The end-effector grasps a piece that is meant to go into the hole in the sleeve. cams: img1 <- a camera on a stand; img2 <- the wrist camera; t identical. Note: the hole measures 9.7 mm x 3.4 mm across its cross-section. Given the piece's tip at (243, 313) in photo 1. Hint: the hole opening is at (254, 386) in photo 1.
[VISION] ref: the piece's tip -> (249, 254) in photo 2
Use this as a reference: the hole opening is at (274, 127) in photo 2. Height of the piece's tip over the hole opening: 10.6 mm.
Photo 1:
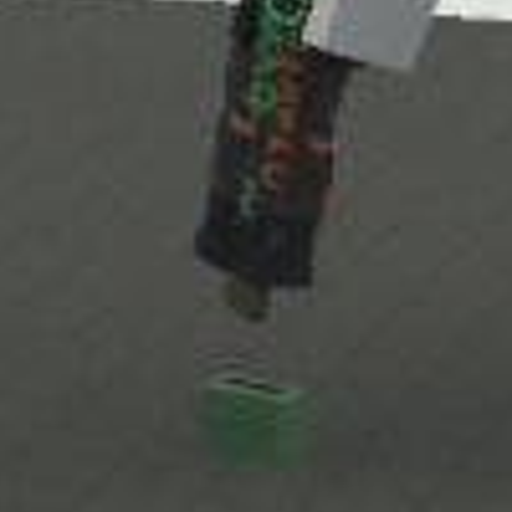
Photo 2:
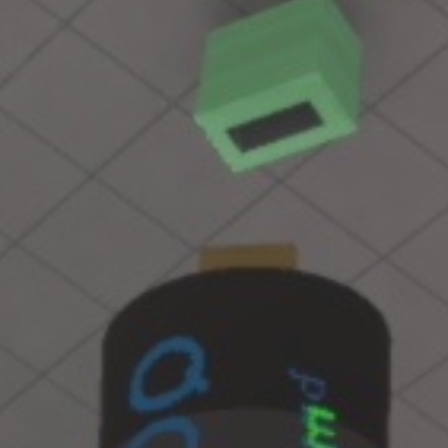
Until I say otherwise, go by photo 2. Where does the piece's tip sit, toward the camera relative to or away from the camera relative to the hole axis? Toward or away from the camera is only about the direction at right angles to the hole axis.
away
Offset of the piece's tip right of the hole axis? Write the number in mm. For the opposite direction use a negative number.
-1
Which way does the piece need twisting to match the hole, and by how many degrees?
Counterclockwise, 26°
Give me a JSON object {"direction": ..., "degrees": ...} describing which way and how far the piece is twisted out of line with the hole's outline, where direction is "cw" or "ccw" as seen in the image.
{"direction": "cw", "degrees": 26}
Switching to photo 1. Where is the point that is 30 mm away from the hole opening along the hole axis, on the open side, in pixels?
(262, 182)
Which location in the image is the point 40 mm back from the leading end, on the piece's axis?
(292, 45)
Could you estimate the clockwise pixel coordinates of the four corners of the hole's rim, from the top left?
(220, 382), (233, 378), (288, 389), (275, 393)
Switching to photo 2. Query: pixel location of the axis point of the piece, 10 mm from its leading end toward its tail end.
(245, 378)
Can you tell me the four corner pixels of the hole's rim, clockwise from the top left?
(223, 129), (308, 99), (326, 124), (241, 154)
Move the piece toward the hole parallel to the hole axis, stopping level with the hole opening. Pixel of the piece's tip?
(262, 138)
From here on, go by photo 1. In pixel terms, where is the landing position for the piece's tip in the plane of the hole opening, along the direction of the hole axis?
(241, 385)
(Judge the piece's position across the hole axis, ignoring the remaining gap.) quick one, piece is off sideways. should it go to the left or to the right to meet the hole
to the right
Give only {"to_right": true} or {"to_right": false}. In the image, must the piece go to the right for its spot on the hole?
{"to_right": true}
